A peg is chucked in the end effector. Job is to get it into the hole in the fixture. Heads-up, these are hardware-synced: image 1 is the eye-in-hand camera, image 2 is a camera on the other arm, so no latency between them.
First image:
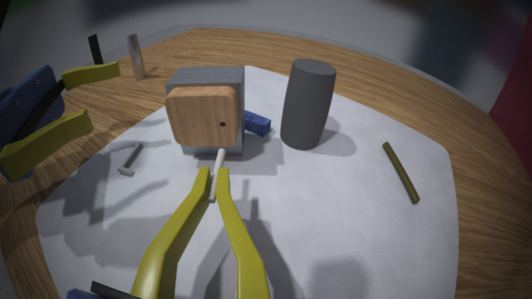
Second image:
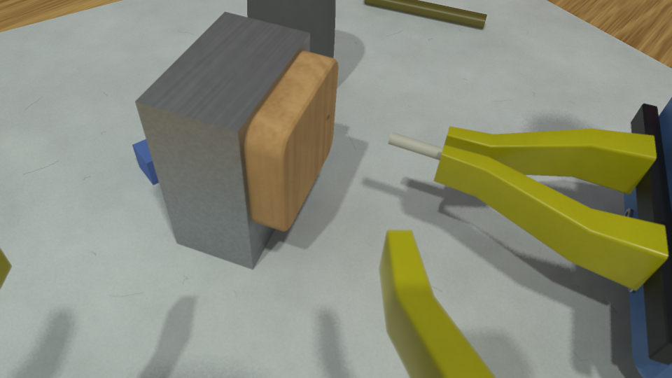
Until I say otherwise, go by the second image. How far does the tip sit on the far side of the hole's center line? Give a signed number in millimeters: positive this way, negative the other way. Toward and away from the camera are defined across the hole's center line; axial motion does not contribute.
+4
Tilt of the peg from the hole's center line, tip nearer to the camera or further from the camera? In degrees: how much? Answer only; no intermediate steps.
1 degree further
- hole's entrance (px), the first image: (222, 124)
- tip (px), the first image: (222, 151)
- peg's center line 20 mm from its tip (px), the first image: (216, 176)
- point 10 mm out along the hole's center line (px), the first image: (220, 133)
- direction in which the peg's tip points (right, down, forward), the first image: [0.01, -0.72, 0.70]
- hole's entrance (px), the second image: (327, 121)
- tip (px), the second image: (390, 138)
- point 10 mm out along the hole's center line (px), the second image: (352, 128)
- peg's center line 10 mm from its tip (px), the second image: (415, 146)
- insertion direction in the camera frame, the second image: [-0.94, -0.29, 0.18]
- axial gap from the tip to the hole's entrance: 24 mm
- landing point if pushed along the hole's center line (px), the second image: (329, 121)
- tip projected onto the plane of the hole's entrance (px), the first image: (227, 127)
